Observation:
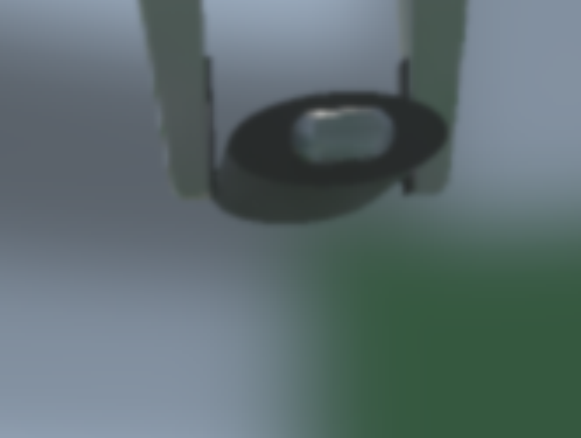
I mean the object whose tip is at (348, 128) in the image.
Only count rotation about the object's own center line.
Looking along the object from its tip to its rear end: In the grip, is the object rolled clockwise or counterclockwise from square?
Counterclockwise
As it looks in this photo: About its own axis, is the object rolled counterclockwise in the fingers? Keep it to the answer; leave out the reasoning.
Yes
